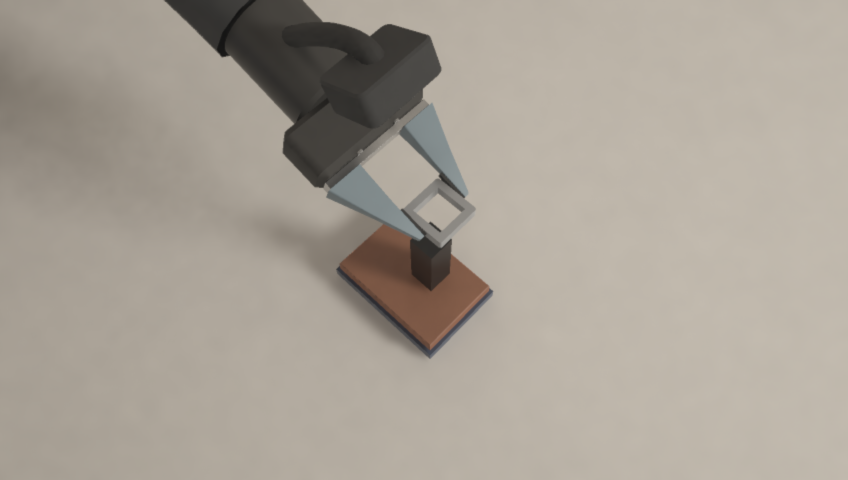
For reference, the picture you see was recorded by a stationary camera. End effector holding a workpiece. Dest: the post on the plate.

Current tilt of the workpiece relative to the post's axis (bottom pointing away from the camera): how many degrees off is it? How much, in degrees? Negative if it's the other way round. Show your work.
Bottom at (438,215)
10 mm back along its center line: (439,208)
If it were straight, that would be at (439,208)
The difference has a component of 0.0 px farther from the camera
At about 1.29 px/mm, that's 0.0 / 1.29 = 0.0 mm
Its tail end leans asin(0.0 / 10) = 0° that way
Final answer: 0

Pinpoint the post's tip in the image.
(431,239)

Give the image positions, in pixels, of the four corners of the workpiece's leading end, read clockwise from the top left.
(401,216), (437,183), (476,214), (440,248)

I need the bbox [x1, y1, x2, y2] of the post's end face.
[409, 221, 452, 258]

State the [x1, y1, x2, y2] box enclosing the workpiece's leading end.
[401, 183, 476, 248]

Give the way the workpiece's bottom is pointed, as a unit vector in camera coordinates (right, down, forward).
[0.00, 0.45, 0.89]

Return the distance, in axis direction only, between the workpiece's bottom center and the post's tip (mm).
42.4 mm

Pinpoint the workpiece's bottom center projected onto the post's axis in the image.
(431,212)

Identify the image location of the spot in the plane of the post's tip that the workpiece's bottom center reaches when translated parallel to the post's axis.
(438,243)
